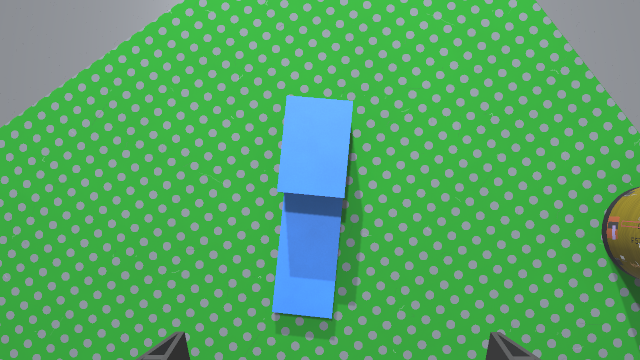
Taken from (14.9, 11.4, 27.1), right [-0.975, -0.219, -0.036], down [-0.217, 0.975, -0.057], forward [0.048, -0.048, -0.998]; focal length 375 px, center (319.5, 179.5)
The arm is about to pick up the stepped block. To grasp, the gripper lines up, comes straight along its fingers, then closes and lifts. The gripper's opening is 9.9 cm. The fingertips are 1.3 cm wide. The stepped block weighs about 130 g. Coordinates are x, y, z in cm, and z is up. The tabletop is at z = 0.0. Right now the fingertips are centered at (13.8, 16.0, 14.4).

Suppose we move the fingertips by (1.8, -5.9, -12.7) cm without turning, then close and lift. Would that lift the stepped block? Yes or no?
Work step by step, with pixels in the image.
Open fingertips: (254, 182) and (400, 180)
Their height above the table: 1.7 cm
Way in: clear.
The fingers overlap it by 2.8 cm from their tips.
Width at the pads: 4.1 cm
Once gripped, the pads press on it head-on.
Weight: about 130 g
Center of mass: (314, 177)
The pads can hold that.
Answer: Yes
